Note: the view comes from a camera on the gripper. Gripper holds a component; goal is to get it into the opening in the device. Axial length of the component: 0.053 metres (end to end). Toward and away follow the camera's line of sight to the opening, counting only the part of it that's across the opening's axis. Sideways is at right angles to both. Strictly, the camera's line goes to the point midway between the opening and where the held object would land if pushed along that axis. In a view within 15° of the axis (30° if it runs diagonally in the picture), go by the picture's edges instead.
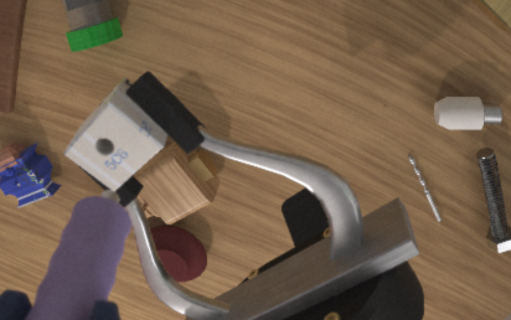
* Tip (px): [110, 196]
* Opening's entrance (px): [104, 146]
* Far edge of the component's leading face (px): [107, 202]
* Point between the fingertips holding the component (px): [66, 314]
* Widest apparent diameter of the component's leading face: 17 px
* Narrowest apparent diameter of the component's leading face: 13 px
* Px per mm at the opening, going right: 4.0
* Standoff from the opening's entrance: 17.0 mm
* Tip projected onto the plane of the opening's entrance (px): [128, 154]
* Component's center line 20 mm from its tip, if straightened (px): [84, 263]
